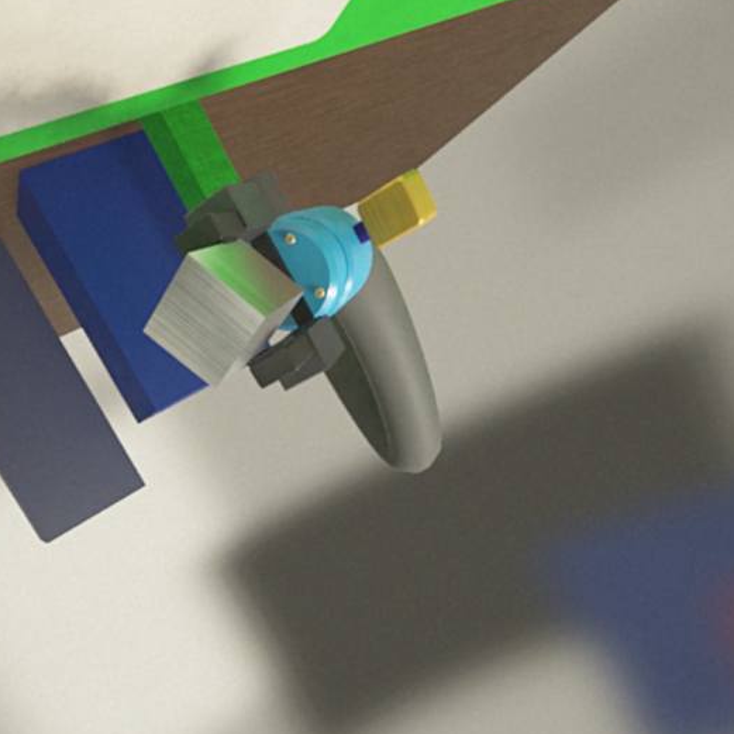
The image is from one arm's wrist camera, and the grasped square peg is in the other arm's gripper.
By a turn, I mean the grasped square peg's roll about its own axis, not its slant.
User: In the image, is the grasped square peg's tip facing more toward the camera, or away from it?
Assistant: Toward

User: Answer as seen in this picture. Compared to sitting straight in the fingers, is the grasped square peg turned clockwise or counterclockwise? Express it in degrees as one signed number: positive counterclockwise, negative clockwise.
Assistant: +22
